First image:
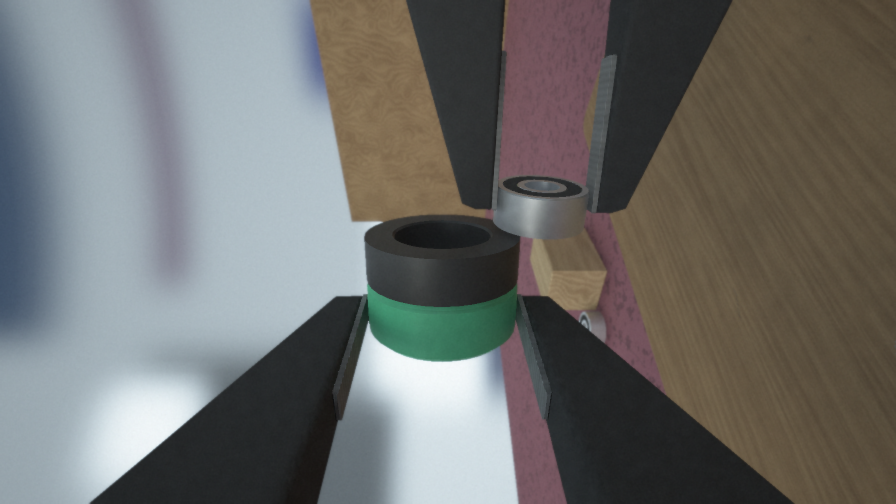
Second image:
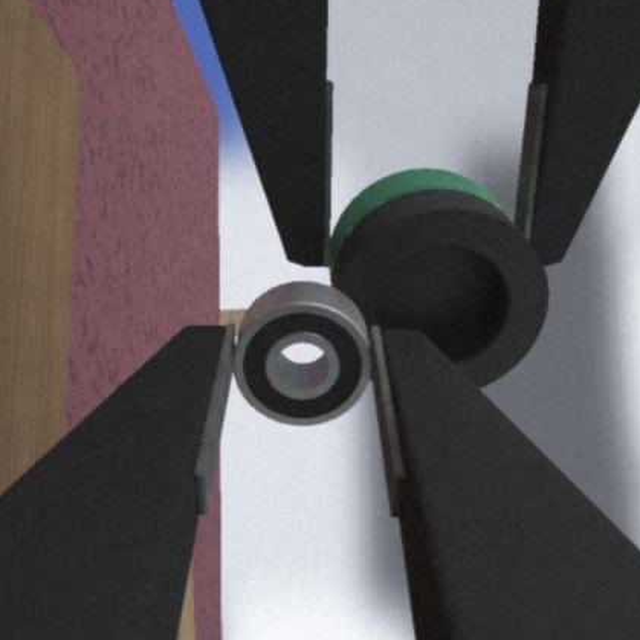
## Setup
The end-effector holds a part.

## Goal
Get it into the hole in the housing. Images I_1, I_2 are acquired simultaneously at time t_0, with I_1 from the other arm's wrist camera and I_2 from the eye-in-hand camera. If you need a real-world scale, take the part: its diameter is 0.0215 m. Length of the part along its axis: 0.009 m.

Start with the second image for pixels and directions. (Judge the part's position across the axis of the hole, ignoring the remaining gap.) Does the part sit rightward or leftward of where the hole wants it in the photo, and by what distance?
Leftward, 24 mm
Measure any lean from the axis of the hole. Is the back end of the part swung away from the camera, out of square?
No
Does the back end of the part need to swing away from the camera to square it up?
Yes
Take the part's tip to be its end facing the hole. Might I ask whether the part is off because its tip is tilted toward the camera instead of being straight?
No
